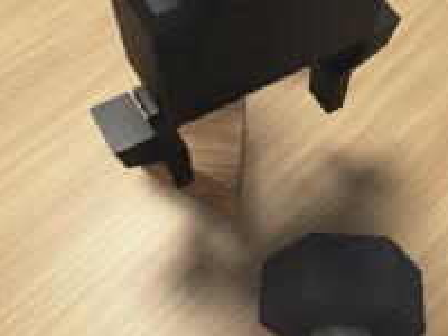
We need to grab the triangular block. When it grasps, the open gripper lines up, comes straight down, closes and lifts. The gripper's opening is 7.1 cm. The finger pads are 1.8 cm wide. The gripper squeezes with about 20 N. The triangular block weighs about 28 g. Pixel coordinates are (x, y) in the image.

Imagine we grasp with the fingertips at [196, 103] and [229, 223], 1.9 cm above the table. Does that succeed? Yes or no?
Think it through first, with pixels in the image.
Way in: clear.
The fingers overlap it by 1.4 cm from their tips.
Width at the pads: 4.7 cm
Once gripped, the pads press on it about 5° from head-on.
Weight: about 28 g
Center of mass: [206, 157], 0.8 cm horizontally from the middle of where it's gripped
The pads can hold that.
Answer: Yes
